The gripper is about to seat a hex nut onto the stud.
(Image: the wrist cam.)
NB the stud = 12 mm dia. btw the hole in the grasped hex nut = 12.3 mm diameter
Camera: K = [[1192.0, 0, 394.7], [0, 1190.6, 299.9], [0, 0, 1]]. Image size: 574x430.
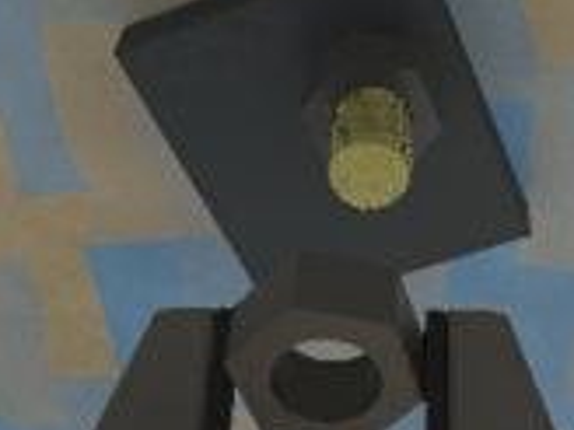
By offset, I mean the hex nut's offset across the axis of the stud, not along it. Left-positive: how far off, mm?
3.6 mm
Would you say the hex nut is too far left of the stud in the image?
Yes
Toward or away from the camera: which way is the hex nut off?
Toward the camera
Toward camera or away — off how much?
6.6 mm toward the camera.
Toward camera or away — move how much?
6.6 mm away from the camera.
